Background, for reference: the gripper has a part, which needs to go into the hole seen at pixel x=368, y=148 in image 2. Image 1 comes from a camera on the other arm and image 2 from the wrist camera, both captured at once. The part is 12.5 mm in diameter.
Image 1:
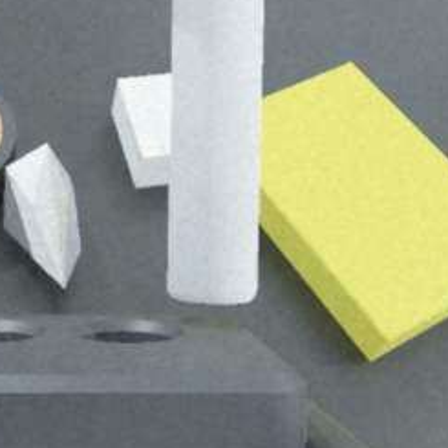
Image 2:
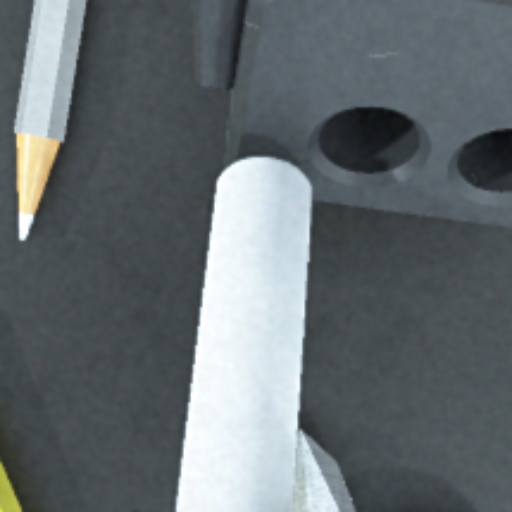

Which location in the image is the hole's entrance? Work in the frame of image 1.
(126, 330)
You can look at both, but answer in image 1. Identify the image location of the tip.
(211, 297)
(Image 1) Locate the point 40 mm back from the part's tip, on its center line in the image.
(217, 12)
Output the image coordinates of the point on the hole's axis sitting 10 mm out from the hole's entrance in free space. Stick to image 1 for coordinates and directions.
(126, 257)
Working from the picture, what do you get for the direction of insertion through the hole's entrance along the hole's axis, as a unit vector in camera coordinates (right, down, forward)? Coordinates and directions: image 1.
[0.00, 1.00, 0.06]
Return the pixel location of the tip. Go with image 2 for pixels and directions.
(265, 184)
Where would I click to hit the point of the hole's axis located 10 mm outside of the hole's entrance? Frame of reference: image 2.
(368, 210)
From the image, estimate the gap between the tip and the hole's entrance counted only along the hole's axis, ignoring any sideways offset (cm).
0.36 cm
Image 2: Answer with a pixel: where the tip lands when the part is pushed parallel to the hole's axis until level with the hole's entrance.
(266, 163)
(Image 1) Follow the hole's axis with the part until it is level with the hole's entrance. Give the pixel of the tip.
(211, 322)
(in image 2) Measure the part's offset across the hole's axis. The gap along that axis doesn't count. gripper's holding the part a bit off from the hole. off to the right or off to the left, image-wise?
to the left
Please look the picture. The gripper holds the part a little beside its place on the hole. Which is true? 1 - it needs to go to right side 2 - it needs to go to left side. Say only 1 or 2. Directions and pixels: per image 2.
1
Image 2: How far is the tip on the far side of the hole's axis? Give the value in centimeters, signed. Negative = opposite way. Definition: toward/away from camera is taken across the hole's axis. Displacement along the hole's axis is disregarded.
0.39
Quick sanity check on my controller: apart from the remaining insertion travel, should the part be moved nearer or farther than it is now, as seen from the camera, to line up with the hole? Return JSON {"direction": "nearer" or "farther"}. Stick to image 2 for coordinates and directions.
{"direction": "nearer"}
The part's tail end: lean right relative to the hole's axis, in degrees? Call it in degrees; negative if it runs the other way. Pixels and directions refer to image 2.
-0.7
